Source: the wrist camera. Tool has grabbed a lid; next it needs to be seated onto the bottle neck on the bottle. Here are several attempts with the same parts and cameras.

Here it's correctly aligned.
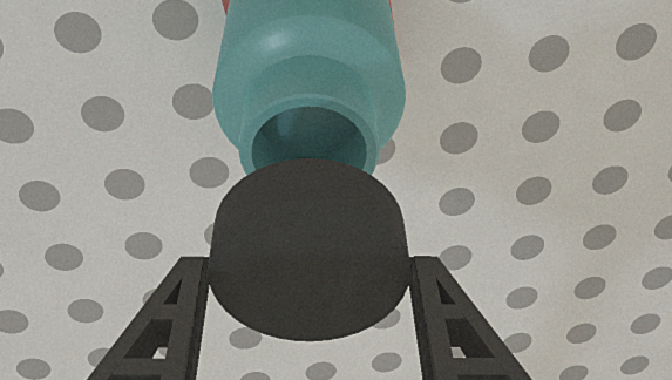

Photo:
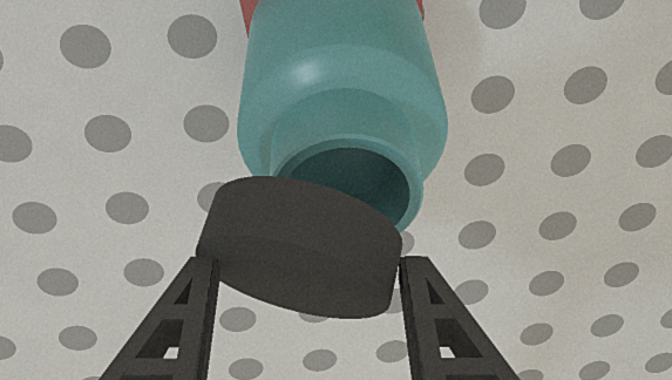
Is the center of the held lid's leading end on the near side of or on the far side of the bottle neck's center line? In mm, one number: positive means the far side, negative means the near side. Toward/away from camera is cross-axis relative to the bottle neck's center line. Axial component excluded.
-1.2

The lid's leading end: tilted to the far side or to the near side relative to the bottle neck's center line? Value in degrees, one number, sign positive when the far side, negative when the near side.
-23
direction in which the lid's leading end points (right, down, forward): [0.25, -0.84, 0.48]
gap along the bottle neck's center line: 8.2 mm

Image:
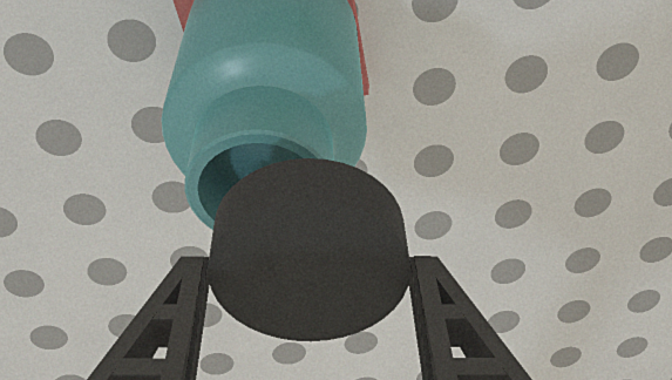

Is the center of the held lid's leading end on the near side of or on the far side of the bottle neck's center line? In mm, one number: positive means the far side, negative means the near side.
-0.6

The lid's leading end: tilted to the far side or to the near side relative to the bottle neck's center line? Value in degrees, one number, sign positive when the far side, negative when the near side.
0
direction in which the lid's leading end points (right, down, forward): [0.00, -0.60, 0.80]
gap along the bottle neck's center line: 11.4 mm

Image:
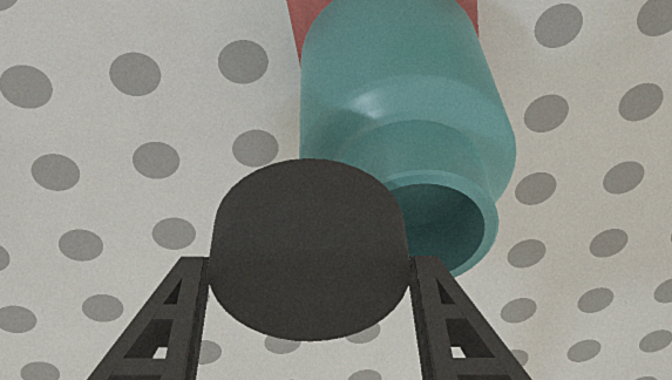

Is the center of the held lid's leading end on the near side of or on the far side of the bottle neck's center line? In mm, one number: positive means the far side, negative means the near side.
-2.8

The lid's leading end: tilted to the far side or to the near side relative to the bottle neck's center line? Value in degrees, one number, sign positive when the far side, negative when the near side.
0
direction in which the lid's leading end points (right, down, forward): [0.00, -0.60, 0.80]
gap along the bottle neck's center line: 0.2 mm

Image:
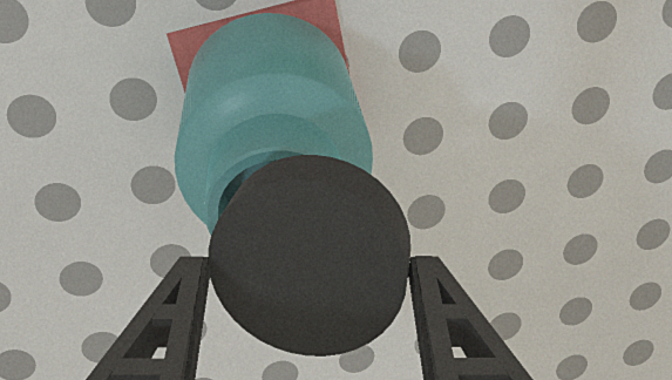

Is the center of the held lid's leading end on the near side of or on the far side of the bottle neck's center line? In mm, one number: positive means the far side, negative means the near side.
-1.0

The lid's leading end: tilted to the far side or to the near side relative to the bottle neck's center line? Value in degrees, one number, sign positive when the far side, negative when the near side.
7
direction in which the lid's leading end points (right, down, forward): [0.18, -0.37, 0.91]
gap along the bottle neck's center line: 12.8 mm

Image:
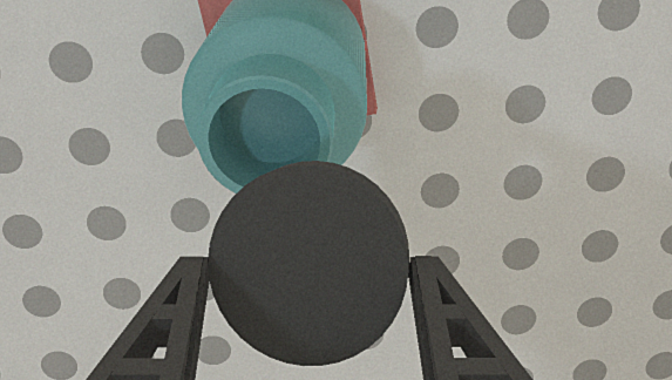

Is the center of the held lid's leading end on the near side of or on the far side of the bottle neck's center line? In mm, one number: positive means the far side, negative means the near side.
8.4

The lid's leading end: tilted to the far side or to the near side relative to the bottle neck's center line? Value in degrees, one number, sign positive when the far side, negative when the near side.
20
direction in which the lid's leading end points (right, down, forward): [0.15, -0.05, 0.99]
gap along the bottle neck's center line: 27.5 mm

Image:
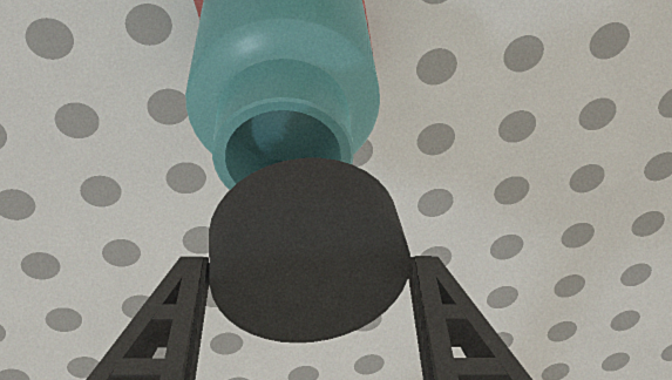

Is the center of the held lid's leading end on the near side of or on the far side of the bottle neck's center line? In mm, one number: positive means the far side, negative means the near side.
0.0

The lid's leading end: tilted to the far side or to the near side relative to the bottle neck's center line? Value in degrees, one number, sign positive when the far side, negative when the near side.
1
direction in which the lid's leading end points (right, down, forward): [-0.12, -0.58, 0.80]
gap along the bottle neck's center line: 22.8 mm

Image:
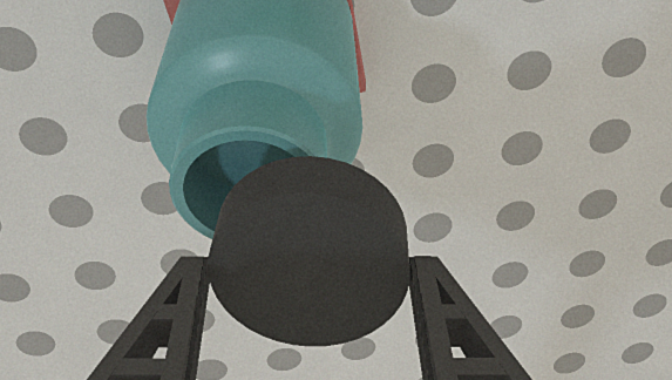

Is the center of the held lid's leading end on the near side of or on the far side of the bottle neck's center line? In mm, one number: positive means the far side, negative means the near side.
5.2

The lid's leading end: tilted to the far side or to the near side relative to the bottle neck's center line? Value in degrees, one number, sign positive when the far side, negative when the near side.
4
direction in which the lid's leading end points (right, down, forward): [0.06, -0.53, 0.85]
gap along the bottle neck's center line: 5.2 mm
